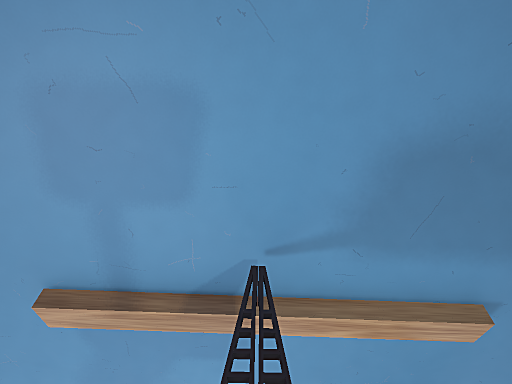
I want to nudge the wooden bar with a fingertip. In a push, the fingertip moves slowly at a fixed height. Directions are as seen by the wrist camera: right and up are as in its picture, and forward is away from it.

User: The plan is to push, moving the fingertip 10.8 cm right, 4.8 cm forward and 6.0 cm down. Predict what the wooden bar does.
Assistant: It slides, and turns clockwise by about 10° (seen from above).
